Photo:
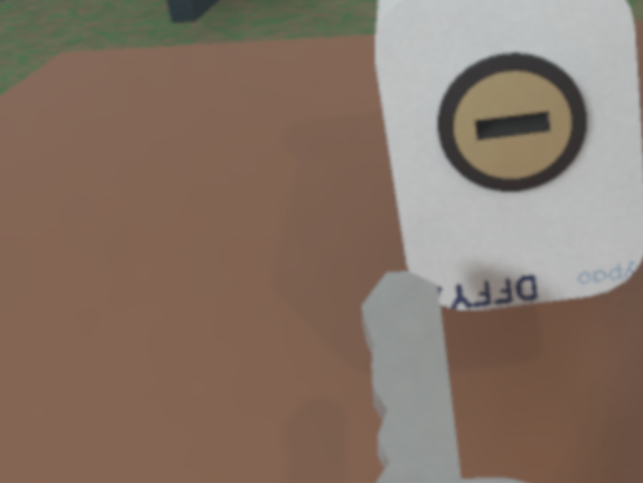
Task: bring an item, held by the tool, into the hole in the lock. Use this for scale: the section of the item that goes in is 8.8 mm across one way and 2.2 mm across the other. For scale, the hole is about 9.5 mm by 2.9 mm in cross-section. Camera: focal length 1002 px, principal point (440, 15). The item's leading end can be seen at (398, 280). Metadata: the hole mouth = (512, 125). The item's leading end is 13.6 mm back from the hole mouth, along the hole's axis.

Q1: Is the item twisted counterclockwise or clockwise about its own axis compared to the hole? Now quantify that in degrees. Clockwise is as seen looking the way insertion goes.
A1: clockwise, 7°
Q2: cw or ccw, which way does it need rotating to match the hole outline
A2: ccw
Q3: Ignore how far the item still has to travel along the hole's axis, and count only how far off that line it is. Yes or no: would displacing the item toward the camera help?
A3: Yes
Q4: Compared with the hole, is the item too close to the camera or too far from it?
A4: Too far
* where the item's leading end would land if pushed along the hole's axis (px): (399, 220)
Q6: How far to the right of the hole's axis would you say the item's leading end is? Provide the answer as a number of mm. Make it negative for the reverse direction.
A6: -15.6
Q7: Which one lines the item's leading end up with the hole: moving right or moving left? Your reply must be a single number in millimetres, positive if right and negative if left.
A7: 15.6
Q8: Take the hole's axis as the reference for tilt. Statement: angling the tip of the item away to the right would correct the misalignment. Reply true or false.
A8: true
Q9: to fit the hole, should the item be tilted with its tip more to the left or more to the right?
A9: right
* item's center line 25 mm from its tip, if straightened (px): (396, 433)
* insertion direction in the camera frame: [-0.03, -0.32, 0.95]
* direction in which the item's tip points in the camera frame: [-0.07, -0.32, 0.94]
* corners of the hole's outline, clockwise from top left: (474, 119), (549, 110), (551, 131), (476, 140)
